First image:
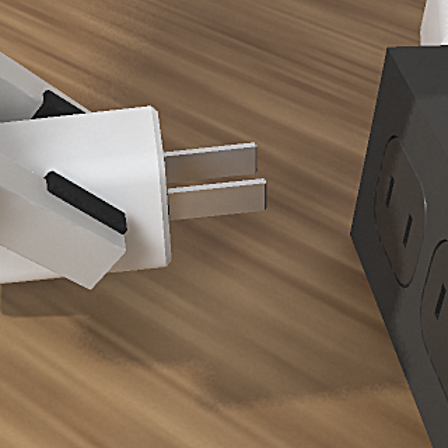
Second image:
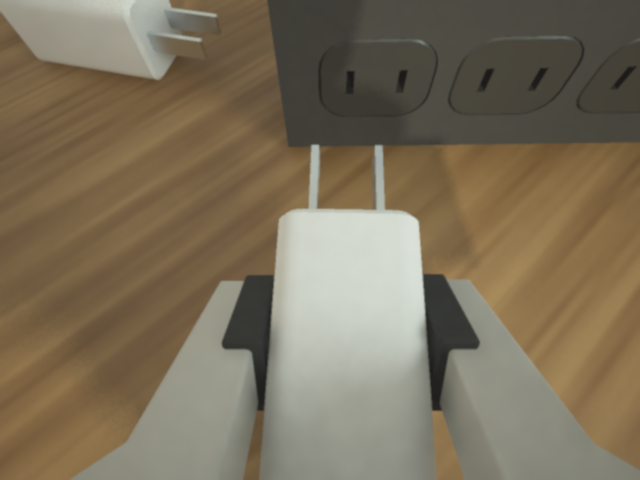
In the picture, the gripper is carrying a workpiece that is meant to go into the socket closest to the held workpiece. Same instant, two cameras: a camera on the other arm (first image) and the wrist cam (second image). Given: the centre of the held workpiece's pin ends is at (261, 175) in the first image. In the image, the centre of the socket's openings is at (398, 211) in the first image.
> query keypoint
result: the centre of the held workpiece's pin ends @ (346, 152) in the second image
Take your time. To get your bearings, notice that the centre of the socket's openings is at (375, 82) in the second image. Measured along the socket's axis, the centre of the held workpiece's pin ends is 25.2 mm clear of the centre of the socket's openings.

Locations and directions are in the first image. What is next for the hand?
Tilt the workpiece's tail end 4° toward the top of the picture and 5° toward the viewer, pivoting on its tip. Shift the workpiece 7.6 mm toward the bottom of the picture and 4.7 mm toward the viewer. Then guide it straight in.
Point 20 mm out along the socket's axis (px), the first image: (294, 214)
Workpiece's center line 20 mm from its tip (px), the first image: (158, 186)
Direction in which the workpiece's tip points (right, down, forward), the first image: [0.99, -0.10, -0.08]
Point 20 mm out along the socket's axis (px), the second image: (381, 144)
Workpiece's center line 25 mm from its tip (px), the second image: (345, 267)
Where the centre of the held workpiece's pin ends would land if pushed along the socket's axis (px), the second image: (343, 70)
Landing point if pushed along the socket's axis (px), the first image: (390, 171)
